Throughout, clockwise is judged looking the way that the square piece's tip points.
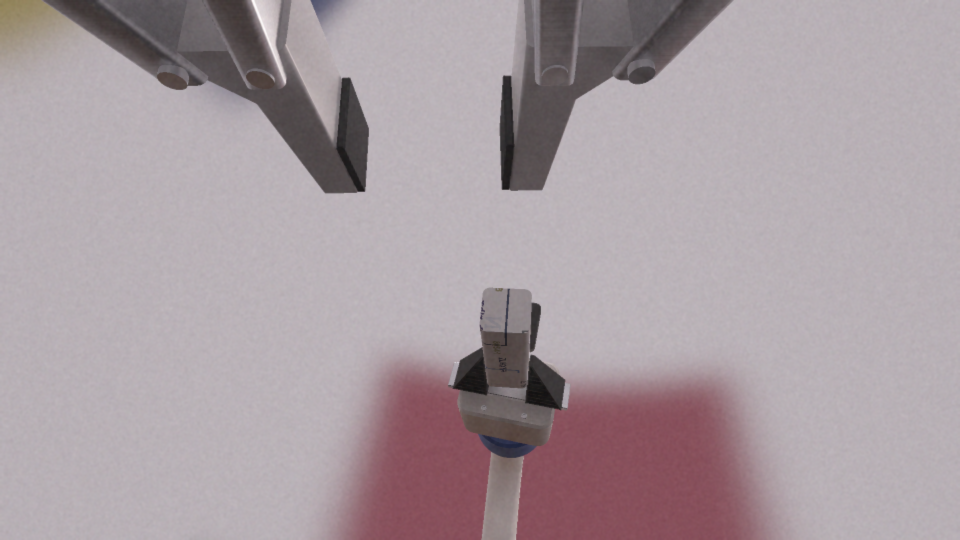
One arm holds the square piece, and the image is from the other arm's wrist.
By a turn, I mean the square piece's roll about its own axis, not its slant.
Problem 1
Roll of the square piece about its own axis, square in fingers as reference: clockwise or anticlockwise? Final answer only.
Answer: clockwise
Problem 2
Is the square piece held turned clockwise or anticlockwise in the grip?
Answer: clockwise
